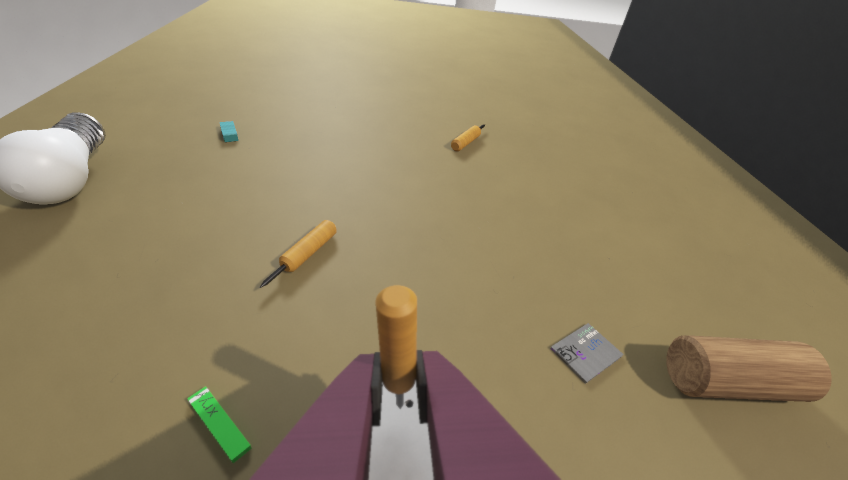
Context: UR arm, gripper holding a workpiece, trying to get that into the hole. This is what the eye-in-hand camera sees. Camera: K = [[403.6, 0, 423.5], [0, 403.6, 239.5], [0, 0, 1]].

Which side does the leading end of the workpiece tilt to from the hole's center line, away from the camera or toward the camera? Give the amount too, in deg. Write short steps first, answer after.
Leading end at [400, 408]
50 mm back along its center line: [397, 329]
If it were straight, that would be at [412, 327]
The difference has a component of 3.1 px toward the camera
At about 2.72 px/mm, that's 3.1 / 2.72 = 1.1 mm
Its top leans asin(1.1 / 50) = 1° that way, so its leading end points away from the camera
=> 1° away

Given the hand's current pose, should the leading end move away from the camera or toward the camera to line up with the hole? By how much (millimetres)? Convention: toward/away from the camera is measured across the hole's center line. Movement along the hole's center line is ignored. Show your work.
Leading end at [400, 408], hole at [409, 403]
Gap along the axis ≈ 9.5 mm
Pushed straight in, it lands at [398, 420]
Its miss has a component of 18.6 px toward the camera
Scale that way ≈ 2.41 px/mm
Offset = 18.6 / 2.41 = 7.7 mm
=> 7.7 mm away

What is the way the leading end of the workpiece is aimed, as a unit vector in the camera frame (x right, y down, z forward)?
[-0.02, 0.75, 0.66]
